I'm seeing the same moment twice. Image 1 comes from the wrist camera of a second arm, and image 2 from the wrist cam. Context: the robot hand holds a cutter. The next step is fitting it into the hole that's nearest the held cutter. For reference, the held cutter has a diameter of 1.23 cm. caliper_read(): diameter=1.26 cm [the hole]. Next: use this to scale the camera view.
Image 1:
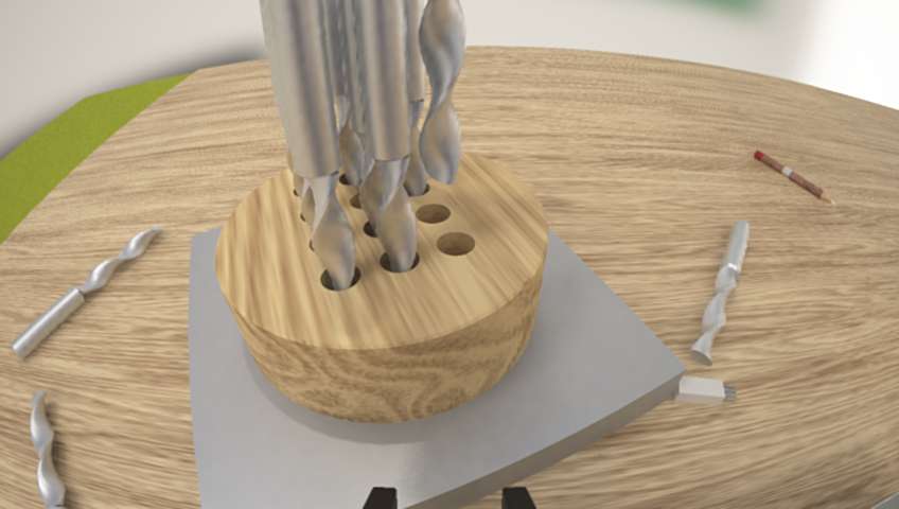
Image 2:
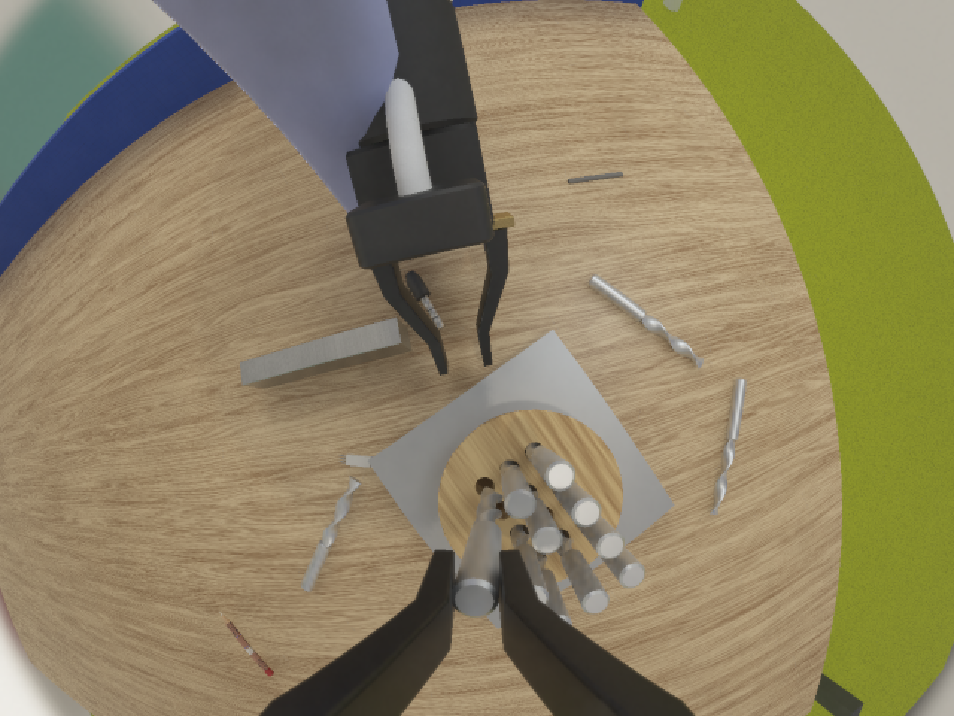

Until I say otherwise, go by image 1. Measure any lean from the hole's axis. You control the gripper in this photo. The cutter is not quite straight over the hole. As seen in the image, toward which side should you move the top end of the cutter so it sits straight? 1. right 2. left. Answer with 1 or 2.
2
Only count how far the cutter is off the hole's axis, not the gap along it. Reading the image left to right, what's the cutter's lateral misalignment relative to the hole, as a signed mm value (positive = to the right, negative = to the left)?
-5 mm
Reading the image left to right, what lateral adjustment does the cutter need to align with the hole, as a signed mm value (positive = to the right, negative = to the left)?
+5 mm
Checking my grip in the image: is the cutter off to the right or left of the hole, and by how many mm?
Left, 5 mm
